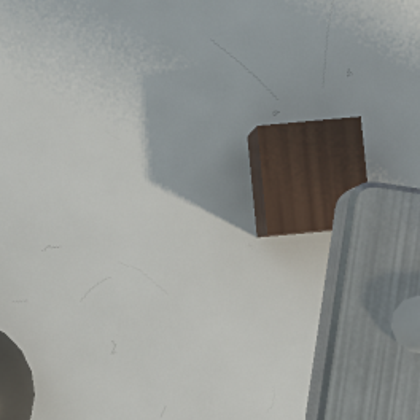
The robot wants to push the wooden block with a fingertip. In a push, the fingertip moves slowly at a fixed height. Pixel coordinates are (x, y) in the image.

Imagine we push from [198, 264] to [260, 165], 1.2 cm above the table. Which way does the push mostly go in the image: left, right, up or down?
up

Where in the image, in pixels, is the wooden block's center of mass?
[307, 179]

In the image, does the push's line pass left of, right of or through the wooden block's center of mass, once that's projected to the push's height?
Left of it

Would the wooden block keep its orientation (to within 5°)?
No.
